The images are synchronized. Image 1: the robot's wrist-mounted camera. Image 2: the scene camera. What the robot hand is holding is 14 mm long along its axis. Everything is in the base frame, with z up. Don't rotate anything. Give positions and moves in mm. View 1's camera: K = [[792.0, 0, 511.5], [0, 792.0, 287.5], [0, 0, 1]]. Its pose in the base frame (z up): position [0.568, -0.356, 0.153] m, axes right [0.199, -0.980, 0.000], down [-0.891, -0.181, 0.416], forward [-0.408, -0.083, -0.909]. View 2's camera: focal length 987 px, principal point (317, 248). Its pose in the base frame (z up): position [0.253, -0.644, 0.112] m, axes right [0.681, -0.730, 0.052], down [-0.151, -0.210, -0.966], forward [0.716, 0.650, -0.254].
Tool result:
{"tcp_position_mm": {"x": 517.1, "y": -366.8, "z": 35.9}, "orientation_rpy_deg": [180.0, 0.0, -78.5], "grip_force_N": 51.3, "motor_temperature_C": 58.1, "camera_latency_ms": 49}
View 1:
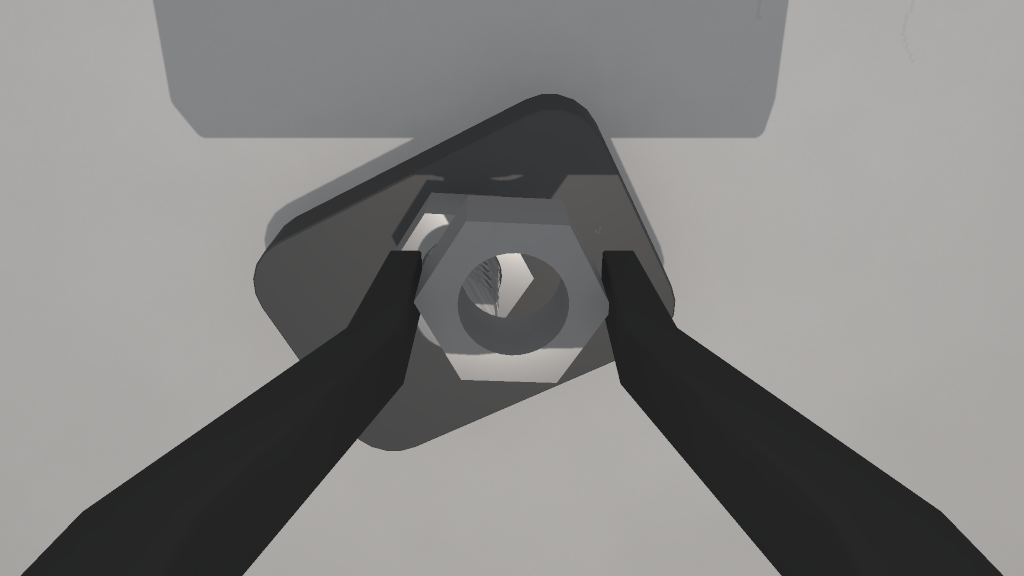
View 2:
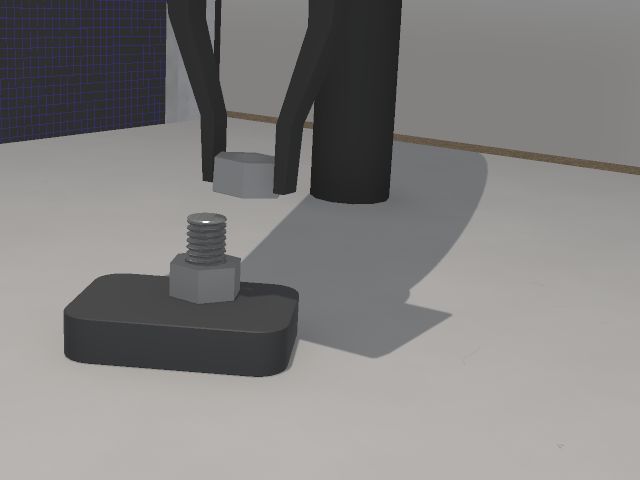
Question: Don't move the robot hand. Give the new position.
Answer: {"x": 517.1, "y": -366.8, "z": 35.9}
